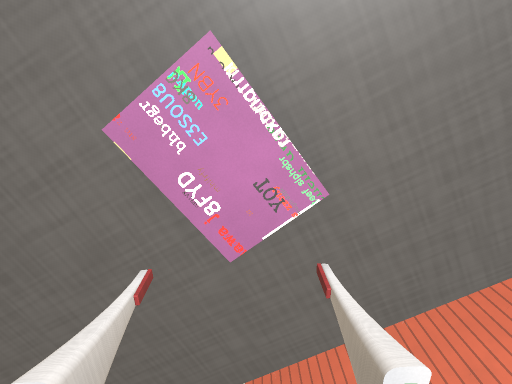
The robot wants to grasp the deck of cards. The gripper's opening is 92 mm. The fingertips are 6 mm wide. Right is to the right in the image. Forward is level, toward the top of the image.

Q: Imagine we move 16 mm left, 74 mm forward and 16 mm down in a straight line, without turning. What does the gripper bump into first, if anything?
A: The deck of cards
